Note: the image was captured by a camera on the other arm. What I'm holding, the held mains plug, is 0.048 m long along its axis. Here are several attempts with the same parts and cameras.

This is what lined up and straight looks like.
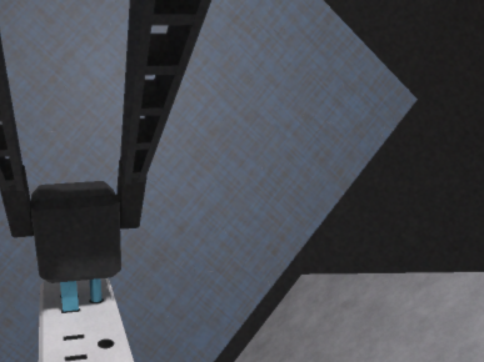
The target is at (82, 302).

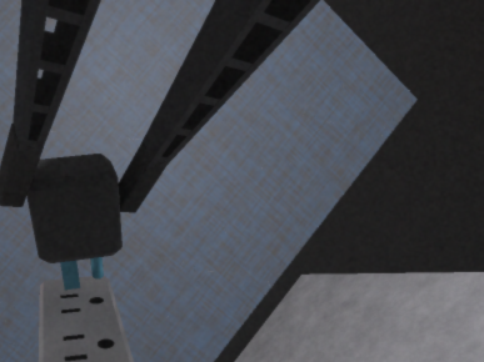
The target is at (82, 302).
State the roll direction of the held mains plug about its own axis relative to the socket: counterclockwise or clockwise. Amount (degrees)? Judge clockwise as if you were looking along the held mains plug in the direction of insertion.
0°

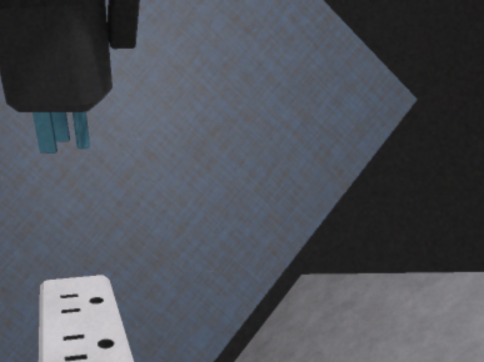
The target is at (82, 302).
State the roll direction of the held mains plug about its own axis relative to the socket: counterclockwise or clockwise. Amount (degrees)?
Clockwise, 25°

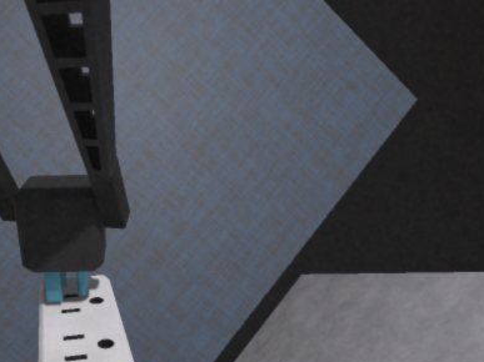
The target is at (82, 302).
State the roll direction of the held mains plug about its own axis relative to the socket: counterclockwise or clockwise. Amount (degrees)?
Clockwise, 10°

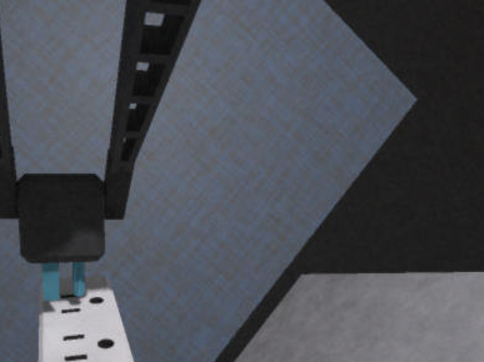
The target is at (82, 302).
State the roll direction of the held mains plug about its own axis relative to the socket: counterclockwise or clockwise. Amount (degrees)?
Clockwise, 1°

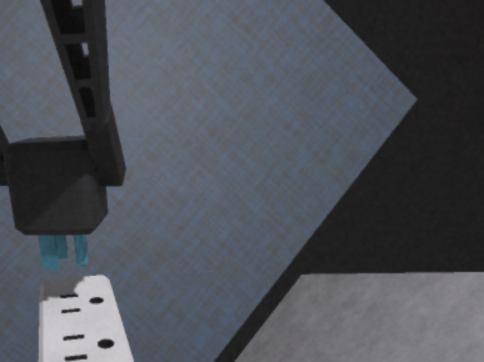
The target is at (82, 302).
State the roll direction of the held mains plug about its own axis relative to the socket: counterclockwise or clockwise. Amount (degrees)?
Clockwise, 18°

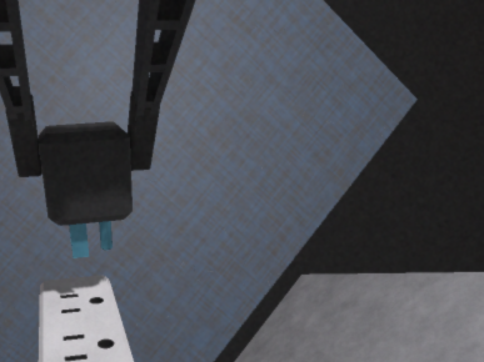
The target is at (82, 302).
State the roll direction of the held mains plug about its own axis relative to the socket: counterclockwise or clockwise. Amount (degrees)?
0°

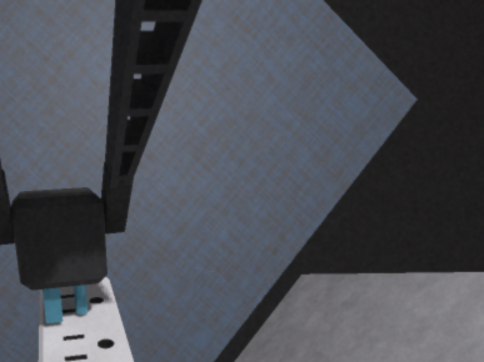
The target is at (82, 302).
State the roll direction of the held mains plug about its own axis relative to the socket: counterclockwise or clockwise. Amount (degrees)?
Counterclockwise, 2°
